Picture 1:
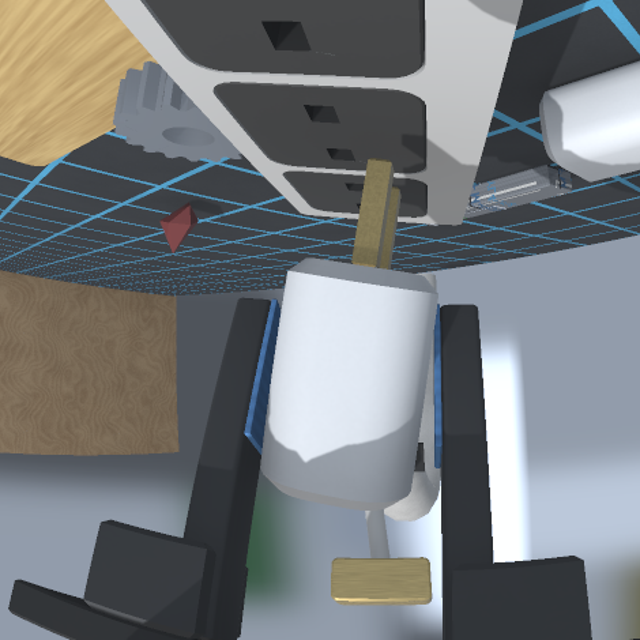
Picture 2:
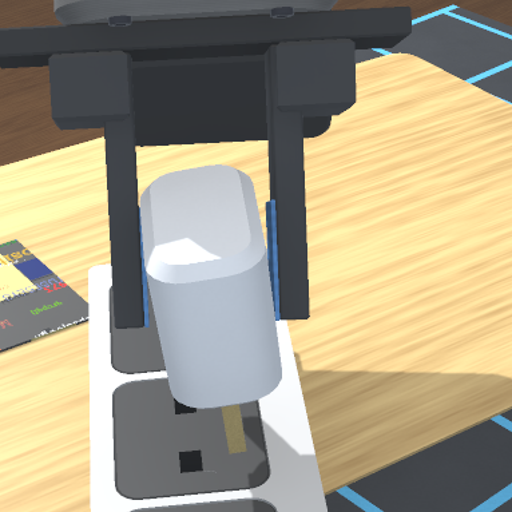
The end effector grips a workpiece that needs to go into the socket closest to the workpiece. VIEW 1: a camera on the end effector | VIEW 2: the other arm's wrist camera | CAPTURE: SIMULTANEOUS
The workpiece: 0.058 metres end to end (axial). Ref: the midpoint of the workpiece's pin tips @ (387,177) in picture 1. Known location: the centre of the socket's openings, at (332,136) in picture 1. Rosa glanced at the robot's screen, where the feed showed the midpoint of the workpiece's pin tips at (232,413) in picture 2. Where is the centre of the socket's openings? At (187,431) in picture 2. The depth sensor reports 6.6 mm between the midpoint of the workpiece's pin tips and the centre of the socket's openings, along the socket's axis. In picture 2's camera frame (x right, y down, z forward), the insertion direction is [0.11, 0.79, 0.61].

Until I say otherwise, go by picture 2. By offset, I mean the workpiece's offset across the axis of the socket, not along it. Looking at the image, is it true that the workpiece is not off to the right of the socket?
No
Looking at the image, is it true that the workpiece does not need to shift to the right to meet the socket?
Yes
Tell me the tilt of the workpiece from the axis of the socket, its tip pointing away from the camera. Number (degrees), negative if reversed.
3
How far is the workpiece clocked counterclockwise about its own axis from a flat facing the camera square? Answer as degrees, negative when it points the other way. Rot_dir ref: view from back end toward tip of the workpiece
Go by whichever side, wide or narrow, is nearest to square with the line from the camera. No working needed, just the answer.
-1
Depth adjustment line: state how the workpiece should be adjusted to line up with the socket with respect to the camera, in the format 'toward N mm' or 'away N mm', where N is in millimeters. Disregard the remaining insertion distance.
away 2.5 mm
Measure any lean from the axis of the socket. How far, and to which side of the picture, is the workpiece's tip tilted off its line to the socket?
4° to the right
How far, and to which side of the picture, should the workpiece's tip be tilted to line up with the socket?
4° to the left
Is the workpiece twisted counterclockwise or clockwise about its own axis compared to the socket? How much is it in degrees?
0°
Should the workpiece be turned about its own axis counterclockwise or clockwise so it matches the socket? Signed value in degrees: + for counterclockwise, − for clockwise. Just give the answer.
0
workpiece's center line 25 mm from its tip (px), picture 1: (367,307)
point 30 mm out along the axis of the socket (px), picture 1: (314,292)
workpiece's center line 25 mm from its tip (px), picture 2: (218,332)
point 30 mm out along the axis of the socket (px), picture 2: (177,331)
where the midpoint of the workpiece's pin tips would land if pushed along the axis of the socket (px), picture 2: (234,434)
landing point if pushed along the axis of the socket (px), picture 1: (390,144)
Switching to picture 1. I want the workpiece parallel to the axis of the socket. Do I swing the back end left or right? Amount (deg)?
right, 4°
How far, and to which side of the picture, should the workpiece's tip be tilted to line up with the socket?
4° to the left
